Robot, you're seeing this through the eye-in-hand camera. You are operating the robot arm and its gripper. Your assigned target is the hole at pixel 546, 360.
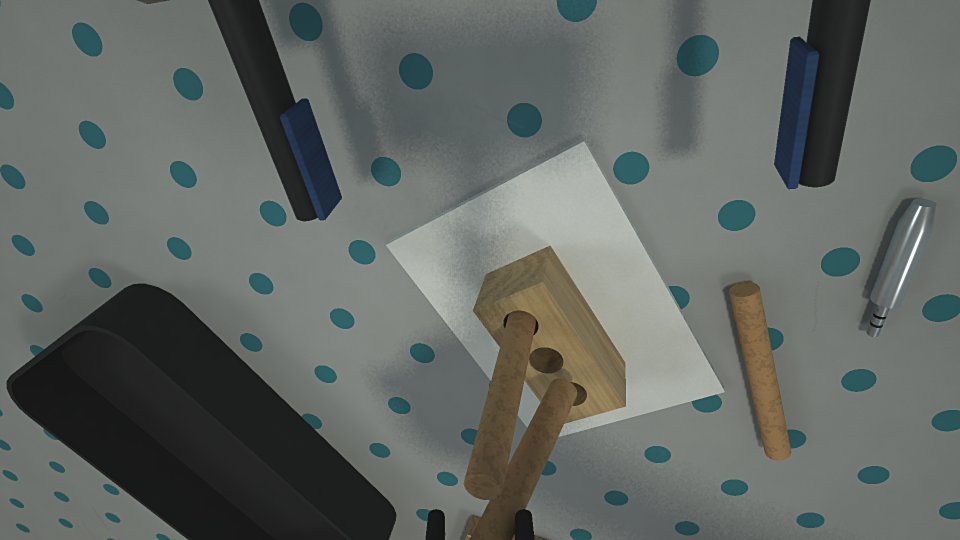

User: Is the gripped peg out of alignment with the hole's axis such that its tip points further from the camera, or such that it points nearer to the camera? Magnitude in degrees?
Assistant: 1° nearer

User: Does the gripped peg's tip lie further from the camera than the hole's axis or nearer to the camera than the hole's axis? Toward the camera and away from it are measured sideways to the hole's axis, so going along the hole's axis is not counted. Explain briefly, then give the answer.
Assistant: Tip at (563, 388), hole at (546, 360)
Gap along the axis ≈ 7.9 mm
Pushed straight in, it lands at (565, 372)
Its miss has a component of 8.5 px further from the camera
Scale that way ≈ 2.18 px/mm
Offset = 8.5 / 2.18 = 3.9 mm
So: Further
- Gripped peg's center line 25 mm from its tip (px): (537, 444)
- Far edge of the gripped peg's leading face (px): (562, 397)
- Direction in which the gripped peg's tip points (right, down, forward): [0.43, -0.50, 0.75]
